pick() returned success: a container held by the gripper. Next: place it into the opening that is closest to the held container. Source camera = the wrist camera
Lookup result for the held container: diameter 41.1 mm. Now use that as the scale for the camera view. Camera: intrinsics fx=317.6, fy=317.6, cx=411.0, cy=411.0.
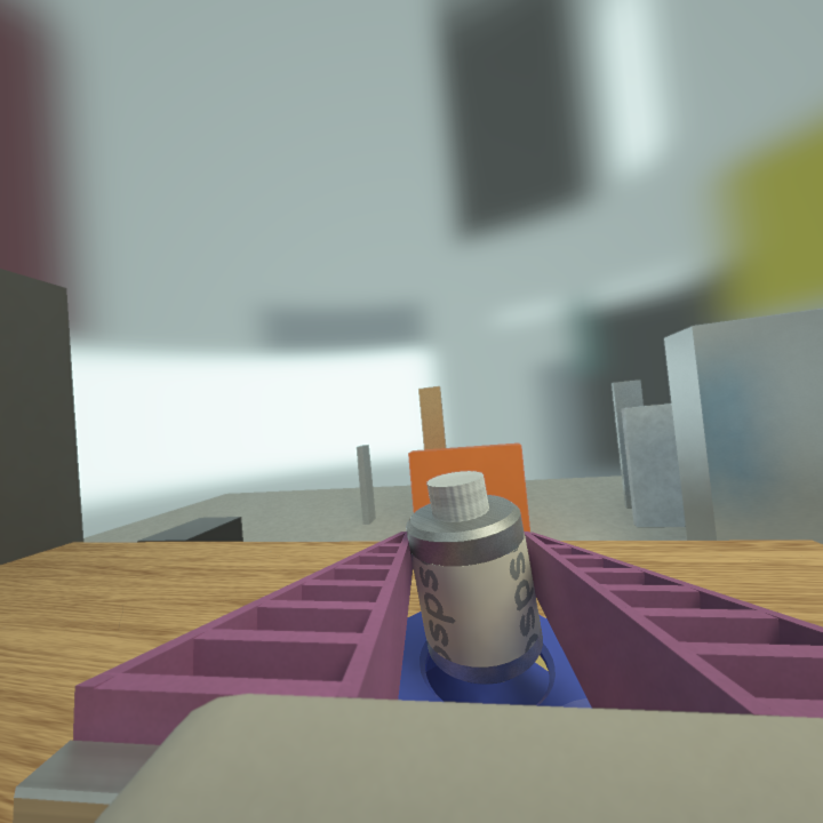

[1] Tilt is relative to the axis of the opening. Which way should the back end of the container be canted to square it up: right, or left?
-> It should be canted right.

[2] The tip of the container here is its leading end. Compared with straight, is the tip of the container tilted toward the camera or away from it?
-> The tip is tilted 3° away from the camera.
